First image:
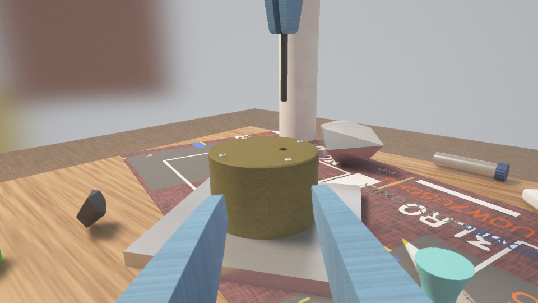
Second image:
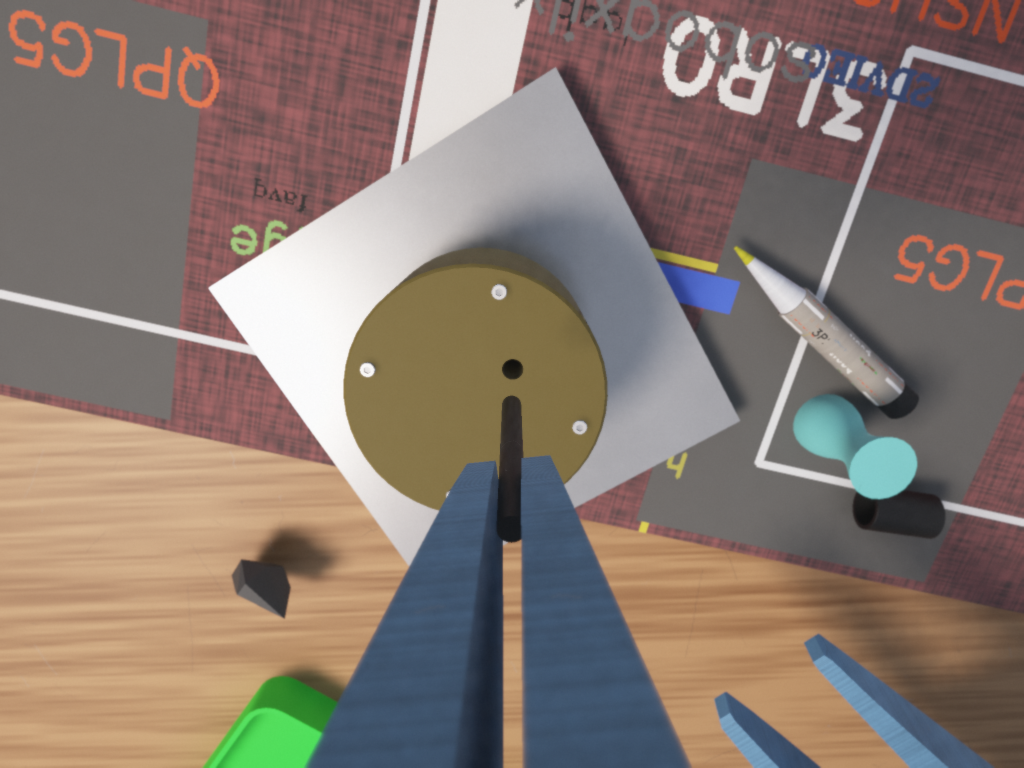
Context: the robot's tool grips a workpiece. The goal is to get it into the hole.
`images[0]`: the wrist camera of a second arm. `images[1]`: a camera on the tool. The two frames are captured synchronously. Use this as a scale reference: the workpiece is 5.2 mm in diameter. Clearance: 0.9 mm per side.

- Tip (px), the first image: (283, 101)
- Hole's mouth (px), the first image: (283, 149)
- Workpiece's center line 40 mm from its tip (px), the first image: (284, 46)
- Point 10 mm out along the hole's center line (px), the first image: (283, 137)
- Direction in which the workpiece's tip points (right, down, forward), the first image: [0.01, 0.96, 0.28]
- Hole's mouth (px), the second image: (512, 369)
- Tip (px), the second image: (511, 404)
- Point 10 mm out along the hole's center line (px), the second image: (512, 377)
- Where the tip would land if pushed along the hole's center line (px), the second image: (511, 367)
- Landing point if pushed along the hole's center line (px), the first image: (283, 149)
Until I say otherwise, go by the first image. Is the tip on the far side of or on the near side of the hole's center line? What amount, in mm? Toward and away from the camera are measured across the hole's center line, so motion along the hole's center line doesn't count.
Far side, 0.7 mm
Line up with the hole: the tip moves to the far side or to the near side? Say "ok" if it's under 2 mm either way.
ok
